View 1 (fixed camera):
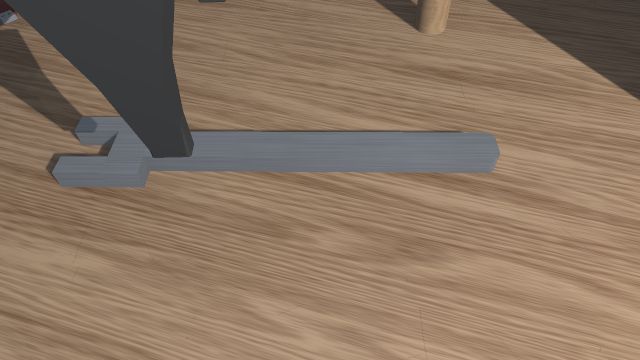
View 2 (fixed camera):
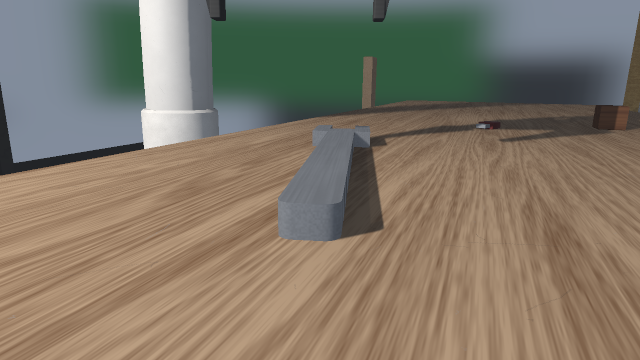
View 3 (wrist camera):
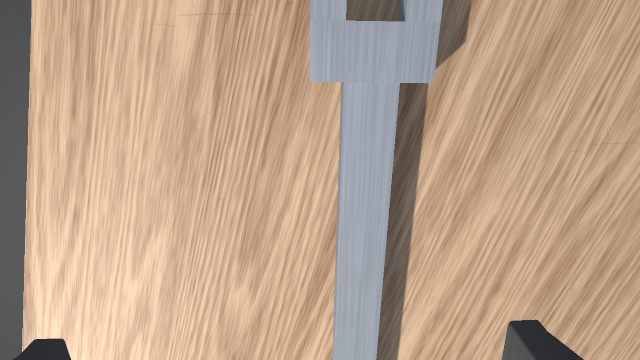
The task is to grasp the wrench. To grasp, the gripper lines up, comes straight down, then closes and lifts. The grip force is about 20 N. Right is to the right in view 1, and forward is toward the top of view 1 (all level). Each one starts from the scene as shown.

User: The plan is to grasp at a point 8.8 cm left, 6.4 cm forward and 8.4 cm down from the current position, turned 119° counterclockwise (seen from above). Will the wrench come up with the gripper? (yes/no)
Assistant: no

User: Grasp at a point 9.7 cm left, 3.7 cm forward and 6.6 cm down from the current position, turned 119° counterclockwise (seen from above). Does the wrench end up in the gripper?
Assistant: No.

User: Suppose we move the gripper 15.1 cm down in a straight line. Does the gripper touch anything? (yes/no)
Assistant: yes

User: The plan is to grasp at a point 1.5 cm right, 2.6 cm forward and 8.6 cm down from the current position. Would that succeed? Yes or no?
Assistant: Yes

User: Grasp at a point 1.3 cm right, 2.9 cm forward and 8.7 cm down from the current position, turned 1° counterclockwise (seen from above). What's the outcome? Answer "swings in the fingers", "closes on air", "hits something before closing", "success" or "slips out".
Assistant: success

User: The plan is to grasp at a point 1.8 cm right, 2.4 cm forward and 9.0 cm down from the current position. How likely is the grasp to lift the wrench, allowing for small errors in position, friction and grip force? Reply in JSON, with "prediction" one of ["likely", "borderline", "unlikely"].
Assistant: {"prediction": "likely"}

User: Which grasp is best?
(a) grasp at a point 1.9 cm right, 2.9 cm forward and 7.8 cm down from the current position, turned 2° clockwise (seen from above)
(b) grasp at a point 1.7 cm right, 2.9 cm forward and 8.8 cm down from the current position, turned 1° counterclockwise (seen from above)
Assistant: (b)
